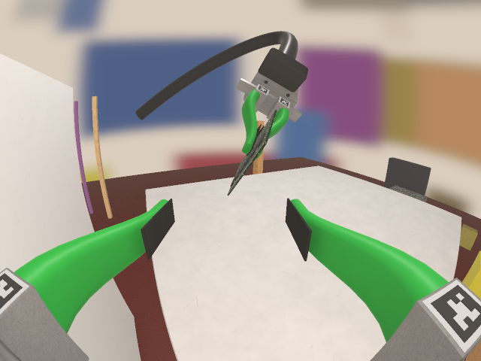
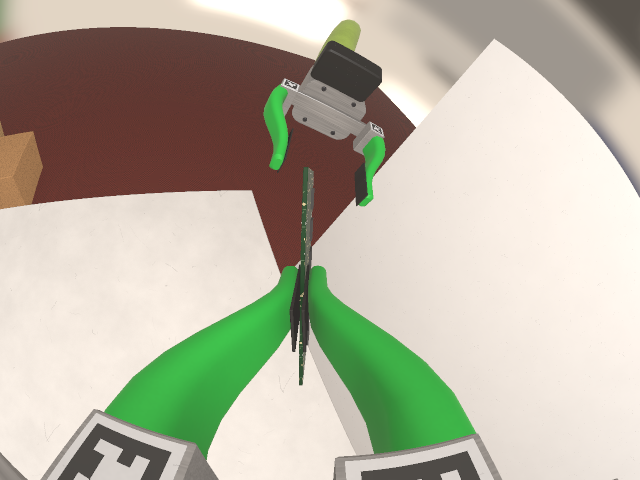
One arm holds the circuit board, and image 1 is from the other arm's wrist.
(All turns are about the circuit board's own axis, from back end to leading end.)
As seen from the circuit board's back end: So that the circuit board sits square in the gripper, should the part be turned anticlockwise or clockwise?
Anticlockwise

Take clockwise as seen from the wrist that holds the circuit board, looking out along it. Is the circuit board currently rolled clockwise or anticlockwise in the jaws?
Clockwise

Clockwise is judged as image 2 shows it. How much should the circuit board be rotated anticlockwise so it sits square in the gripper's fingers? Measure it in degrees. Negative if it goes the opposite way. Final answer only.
3
